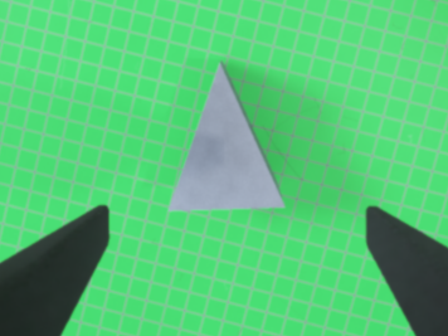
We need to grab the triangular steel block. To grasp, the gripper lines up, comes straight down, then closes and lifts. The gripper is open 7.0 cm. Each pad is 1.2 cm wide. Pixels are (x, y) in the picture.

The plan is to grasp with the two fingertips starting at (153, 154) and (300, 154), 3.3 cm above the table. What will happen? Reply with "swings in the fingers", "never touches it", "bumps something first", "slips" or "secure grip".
secure grip
